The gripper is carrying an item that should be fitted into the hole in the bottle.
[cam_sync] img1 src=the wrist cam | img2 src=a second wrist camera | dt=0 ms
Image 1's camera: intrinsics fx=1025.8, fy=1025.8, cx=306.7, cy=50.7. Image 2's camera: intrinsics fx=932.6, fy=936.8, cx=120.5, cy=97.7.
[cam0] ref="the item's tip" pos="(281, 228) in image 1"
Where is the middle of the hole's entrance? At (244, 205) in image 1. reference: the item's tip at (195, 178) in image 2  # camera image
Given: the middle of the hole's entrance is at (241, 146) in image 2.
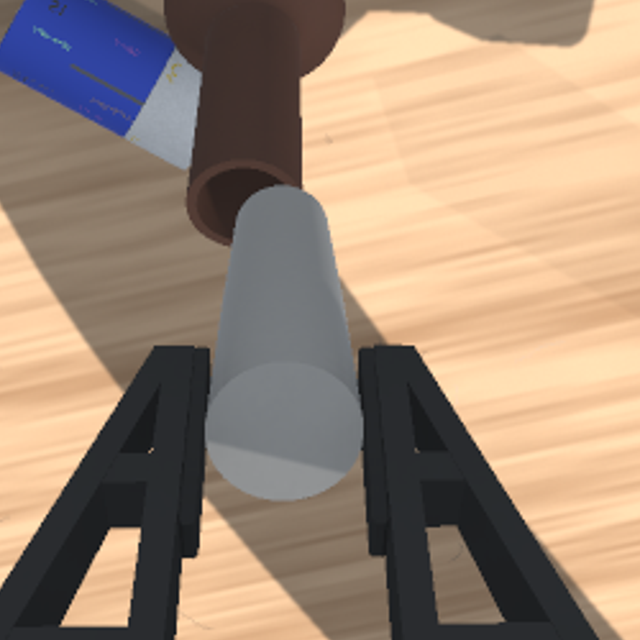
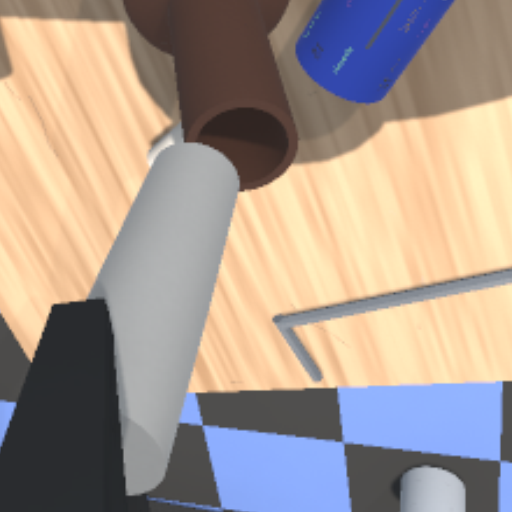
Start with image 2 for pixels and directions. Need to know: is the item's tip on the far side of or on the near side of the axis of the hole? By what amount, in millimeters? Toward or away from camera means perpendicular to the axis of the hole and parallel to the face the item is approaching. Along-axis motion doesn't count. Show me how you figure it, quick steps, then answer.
Image 2: tip at (195, 178), hole at (241, 146)
Image 1: tip at (281, 228), hole at (244, 205)
Let g be the gap along the axis, d the offset away from image 2's camera, and s the offset to the right in image 2
s ≈ -6.5 mm
In image 2 it looks 2.6 mm out along the axis: 0.6 g + 0.8 d + 0.03 s = 2.6
In image 1 it looks 4.5 mm across the axis (right is positive): -1.0 d + 0.09 s = 4.5
Solving: g = 11.4 mm, d = -5.1 mm
Final answer: near side, 5.1 mm

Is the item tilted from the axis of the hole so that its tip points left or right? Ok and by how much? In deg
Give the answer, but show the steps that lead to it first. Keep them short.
Tip at (195, 178)
30 mm back along its center line: (123, 374)
If it were straight, that would be at (221, 377)
The difference has a component of 97.5 px left
At about 10.6 px/mm, that's 97.5 / 10.6 = 9.2 mm
Its tail end leans asin(9.2 / 30) = 18° that way, so its tip points right
Final answer: right, 18 deg
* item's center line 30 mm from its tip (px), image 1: (283, 373)
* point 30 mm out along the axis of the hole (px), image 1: (234, 397)
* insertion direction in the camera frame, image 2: [-0.02, -0.54, 0.84]
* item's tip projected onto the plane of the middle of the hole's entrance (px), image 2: (187, 123)
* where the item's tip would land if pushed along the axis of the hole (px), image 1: (282, 165)
